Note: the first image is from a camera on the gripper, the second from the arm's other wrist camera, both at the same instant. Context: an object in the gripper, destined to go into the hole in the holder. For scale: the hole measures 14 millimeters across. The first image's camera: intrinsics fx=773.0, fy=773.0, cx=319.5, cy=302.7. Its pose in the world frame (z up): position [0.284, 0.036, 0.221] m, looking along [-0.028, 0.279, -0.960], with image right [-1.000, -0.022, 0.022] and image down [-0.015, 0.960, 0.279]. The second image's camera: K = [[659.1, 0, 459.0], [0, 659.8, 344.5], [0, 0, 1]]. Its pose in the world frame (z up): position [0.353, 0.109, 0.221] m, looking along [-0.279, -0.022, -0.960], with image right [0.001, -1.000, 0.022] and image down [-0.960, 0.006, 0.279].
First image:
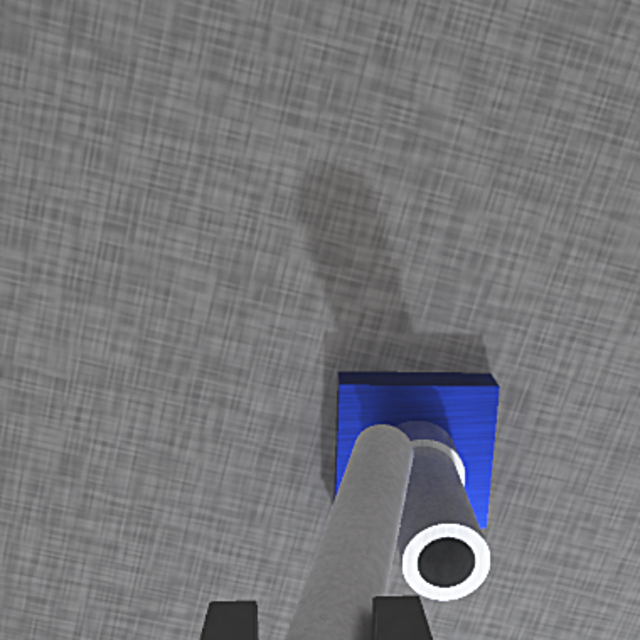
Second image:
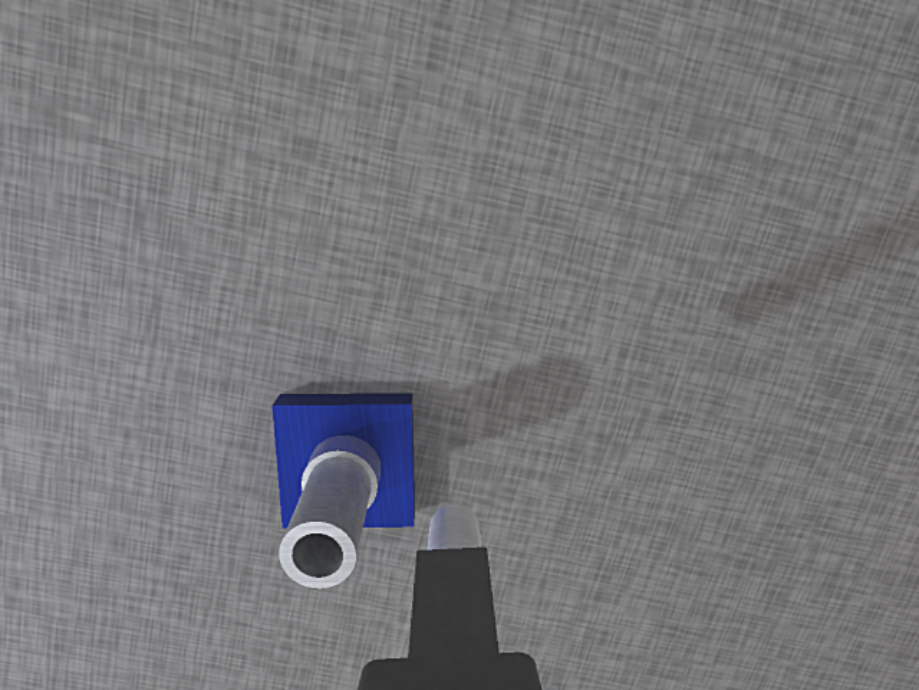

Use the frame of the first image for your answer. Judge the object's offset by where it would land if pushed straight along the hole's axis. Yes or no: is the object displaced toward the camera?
Yes

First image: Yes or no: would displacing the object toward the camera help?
No
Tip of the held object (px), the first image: (383, 451)
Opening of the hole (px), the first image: (446, 562)
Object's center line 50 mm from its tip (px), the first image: (338, 615)
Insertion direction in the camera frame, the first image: [-0.02, -0.28, 0.96]
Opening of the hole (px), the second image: (317, 555)
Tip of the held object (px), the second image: (454, 528)
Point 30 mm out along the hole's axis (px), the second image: (293, 632)
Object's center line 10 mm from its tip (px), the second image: (454, 542)
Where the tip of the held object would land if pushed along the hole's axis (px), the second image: (453, 494)
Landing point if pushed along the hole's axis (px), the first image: (376, 417)
